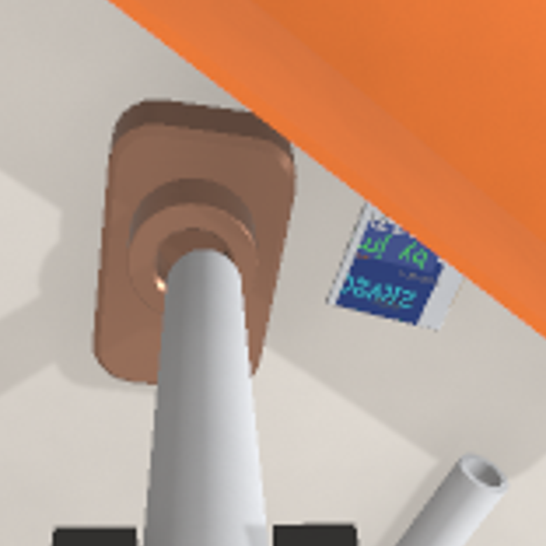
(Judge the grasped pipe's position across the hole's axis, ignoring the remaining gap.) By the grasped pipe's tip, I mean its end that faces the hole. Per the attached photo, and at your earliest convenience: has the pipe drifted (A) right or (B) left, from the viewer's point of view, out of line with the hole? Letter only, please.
A

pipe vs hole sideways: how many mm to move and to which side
2 mm, left

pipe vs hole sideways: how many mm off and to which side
2 mm, right

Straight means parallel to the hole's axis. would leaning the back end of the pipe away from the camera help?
yes

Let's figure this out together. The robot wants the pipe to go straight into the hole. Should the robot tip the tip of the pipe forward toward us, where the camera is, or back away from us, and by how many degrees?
Forward toward us, 11.9 degrees.
